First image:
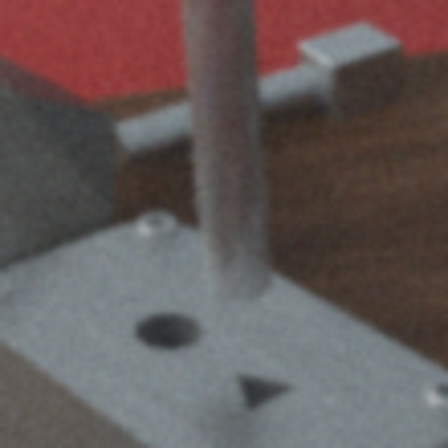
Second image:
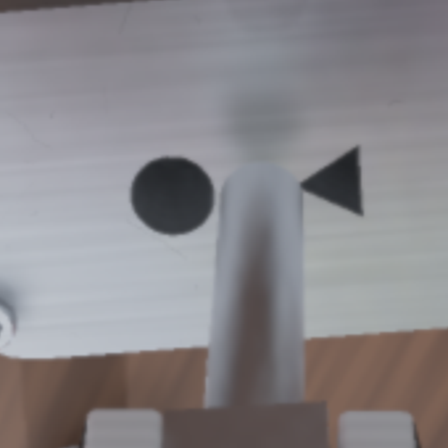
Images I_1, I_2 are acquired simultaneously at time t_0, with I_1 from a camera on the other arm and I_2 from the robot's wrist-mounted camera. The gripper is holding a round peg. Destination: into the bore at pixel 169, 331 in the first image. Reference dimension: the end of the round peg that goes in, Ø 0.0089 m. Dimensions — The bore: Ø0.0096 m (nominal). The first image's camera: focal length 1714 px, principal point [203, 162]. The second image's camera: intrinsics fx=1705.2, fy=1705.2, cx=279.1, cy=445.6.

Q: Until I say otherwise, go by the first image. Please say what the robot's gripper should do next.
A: Tilt the round peg's tail end 5° right and 3° away from the camera, pivoting on its tip. Shift the round peg 9.2 mm left and 5.6 mm away from the camera. Then push it straight in.
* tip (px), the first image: [238, 283]
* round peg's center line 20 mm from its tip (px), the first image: [228, 150]
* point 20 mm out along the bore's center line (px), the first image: [170, 202]
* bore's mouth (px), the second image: [172, 196]
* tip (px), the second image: [261, 199]
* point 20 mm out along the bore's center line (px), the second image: [164, 271]
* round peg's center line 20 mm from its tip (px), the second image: [258, 298]
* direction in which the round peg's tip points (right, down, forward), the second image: [0.01, -0.59, 0.81]
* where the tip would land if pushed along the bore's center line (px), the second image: [261, 161]
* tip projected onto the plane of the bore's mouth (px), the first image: [236, 354]
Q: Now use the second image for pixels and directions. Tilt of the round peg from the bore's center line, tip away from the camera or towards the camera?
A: towards
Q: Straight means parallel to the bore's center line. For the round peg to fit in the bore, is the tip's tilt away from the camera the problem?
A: No
